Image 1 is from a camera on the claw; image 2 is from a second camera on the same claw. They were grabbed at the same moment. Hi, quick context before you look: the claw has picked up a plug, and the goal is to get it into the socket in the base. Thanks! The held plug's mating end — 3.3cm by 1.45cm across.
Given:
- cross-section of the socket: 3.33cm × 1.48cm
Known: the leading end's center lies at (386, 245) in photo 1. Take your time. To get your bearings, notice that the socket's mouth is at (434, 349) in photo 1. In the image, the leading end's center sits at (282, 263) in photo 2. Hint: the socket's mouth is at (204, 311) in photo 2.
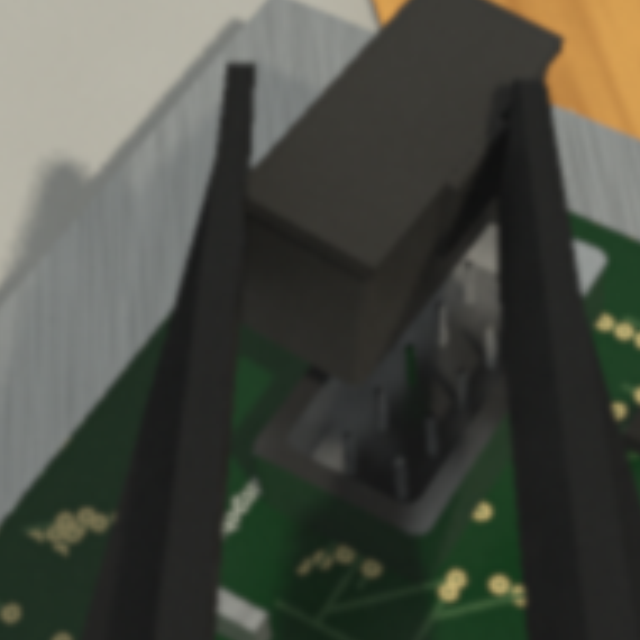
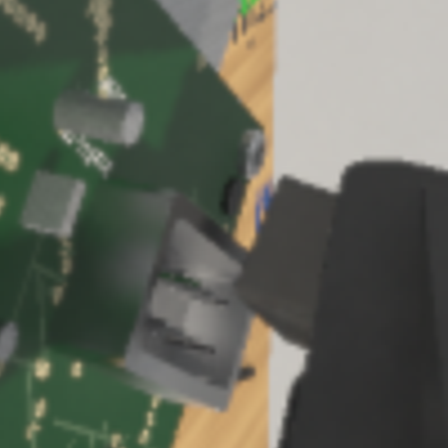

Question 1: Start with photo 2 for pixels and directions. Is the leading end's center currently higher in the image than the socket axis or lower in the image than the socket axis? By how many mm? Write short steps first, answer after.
Leading end at (282, 263), socket at (204, 311)
Gap along the axis ≈ 6.3 mm
Pushed straight in, it lands at (235, 253)
Its miss has a component of 63.3 px toward the top of the picture
Scale that way ≈ 8.47 px/mm
Offset = 63.3 / 8.47 = 7.5 mm
So: 7.5 mm higher
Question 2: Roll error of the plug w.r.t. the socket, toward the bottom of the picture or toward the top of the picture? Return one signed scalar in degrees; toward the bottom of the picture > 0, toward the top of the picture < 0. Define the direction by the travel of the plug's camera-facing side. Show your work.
Across its leading end, its midline runs from (259, 319) to (305, 208)
Matched to the socket, that would run from (260, 319) to (304, 208)
So it's rolled about 1° toward the top of the picture
So: -1
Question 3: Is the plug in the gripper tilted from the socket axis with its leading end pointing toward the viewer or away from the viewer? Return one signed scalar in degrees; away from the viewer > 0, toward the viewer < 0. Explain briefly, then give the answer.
If it were straight, the plug would be seen about 73° from end-on
It's seen about 76° from end-on
Its tail end leans 76 - 73 = 3° away from the viewer, so its leading end points toward the viewer
So: -3
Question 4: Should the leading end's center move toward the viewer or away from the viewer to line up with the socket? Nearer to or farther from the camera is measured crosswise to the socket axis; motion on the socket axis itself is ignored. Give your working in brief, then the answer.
Photo 2: leading end at (282, 263), socket at (204, 311)
Photo 1: leading end at (386, 245), socket at (434, 349)
Let g be the gap along the axis, d the offset away from photo 2's camera, and s the offset downward in photo 2
s ≈ -7.5 mm
In photo 2 it looks 7.9 mm out along the axis: 0.94 g + 0.34 d + 0.01 s = 7.9
In photo 1 it looks 10.6 mm out along the axis: 0.58 g + 0.74 d - 0.34 s = 10.6
Solving: g = 6.3 mm, d = 5.9 mm
So: Toward
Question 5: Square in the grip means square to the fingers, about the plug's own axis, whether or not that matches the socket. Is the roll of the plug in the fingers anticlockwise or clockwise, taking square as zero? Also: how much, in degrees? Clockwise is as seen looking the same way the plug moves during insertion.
31 degrees clockwise
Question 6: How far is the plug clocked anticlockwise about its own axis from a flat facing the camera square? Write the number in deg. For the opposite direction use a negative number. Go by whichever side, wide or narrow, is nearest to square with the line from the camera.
-8
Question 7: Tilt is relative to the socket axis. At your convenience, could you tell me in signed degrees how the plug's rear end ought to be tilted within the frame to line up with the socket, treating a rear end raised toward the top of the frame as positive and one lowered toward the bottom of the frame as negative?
+7°
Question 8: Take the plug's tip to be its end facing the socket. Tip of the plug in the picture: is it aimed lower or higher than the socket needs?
higher
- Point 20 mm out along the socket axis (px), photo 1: (428, 224)
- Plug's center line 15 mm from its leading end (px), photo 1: (400, 148)
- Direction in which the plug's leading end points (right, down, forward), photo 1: [-0.07, 0.67, 0.74]
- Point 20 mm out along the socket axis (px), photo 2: (365, 348)
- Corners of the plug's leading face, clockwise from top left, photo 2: (281, 170), (325, 240), (284, 343), (231, 291)
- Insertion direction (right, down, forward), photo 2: [-0.96, -0.16, 0.25]
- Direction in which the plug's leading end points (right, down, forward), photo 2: [-0.93, -0.30, 0.22]
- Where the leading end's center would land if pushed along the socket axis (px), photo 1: (388, 282)
